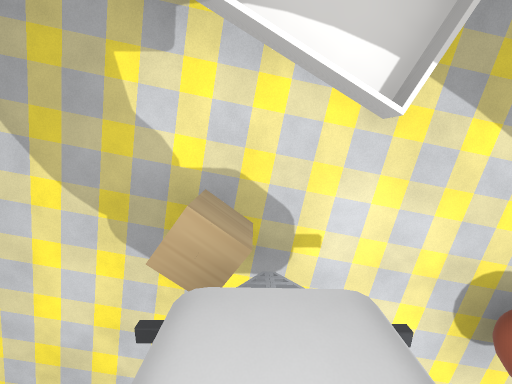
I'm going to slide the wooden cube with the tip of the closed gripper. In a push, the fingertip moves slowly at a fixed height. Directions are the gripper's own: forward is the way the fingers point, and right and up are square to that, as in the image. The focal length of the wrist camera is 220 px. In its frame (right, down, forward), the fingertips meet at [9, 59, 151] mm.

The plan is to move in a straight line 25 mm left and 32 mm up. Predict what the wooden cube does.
It slides, and turns counterclockwise by about 10° (seen from above).
